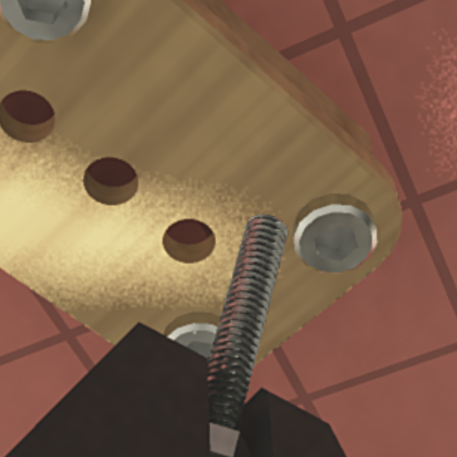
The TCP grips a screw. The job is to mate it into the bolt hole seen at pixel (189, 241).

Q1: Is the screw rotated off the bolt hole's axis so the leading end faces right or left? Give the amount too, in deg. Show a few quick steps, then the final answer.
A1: Leading end at [267, 227]
10 mm back along its center line: [236, 343]
If it were straight, that would be at [273, 318]
The difference has a component of 36.5 px left
At about 15.86 px/mm, that's 36.5 / 15.86 = 2.3 mm
Its tail end leans asin(2.3 / 10) = 13° that way, so its leading end points right
=> Right, 13°

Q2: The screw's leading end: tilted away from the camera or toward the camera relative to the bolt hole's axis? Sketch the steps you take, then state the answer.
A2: If it were straight, the screw would be seen about 34° from end-on
It's seen about 49° from end-on
Its tail end leans 49 - 34 = 15° away from the camera, so its leading end points toward the camera
=> Toward

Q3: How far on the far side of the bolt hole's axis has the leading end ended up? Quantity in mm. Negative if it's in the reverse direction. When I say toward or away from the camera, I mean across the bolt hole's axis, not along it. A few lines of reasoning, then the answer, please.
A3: Leading end at [267, 227], bolt hole at [189, 241]
Gap along the axis ≈ 9.8 mm
Pushed straight in, it lands at [262, 153]
Its miss has a component of 86.2 px toward the camera
Scale that way ≈ 11.24 px/mm
Offset = 86.2 / 11.24 = 7.7 mm
=> -7.7
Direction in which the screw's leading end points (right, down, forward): [0.23, -0.83, 0.52]
